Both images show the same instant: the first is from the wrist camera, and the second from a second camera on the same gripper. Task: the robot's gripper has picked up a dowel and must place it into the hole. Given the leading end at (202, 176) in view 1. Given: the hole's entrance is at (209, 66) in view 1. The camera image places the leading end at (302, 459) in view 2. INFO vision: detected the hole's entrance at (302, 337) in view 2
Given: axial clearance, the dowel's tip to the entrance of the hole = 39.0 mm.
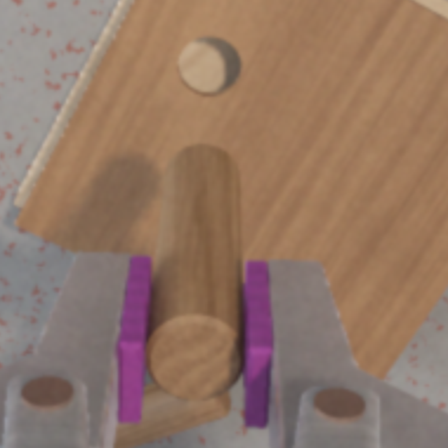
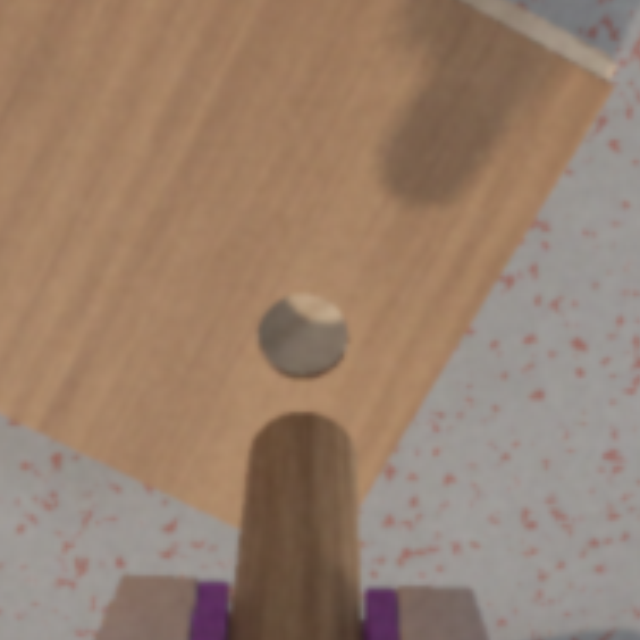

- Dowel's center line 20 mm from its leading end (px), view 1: (199, 245)
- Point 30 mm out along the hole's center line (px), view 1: (207, 136)
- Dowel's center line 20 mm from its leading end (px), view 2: (298, 557)
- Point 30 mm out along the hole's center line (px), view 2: (297, 442)
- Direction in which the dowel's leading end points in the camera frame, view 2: [0.01, -0.36, 0.93]
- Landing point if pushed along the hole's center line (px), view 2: (308, 319)
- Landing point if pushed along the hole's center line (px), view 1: (206, 79)
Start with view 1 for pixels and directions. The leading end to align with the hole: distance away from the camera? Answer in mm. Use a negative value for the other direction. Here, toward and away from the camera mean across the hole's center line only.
-2.2
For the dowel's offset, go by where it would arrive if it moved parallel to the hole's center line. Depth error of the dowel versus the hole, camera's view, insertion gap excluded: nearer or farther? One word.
farther
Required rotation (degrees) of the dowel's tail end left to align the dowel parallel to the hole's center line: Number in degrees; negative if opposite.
0
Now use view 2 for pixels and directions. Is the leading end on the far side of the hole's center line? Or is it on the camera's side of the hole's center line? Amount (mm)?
2.2 mm to the camera's side
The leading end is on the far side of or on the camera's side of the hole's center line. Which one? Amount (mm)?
2.2 mm to the camera's side
